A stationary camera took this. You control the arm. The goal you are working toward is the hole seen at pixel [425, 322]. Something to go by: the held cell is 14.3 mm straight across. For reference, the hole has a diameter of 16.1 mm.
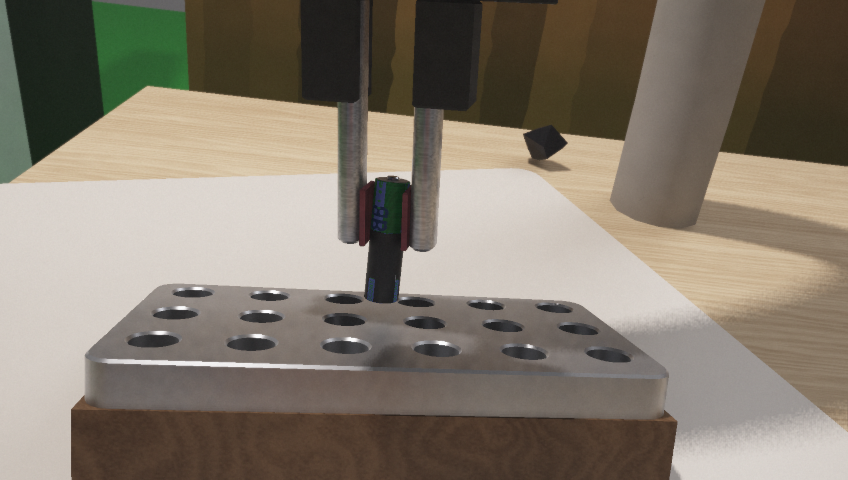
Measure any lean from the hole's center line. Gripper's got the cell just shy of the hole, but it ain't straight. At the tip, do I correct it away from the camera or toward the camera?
Toward
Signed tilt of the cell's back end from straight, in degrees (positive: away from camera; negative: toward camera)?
-4°
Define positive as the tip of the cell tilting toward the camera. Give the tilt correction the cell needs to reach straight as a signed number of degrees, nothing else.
4
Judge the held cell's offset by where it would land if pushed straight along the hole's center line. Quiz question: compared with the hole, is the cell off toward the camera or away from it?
Away from it
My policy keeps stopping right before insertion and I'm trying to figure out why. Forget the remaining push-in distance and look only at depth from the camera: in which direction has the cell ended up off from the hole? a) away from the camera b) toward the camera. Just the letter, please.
a
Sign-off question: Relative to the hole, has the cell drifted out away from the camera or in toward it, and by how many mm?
Out away from the camera, 12 mm
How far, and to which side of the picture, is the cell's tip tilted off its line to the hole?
2° to the left
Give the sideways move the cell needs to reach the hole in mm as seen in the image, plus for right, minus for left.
+19 mm
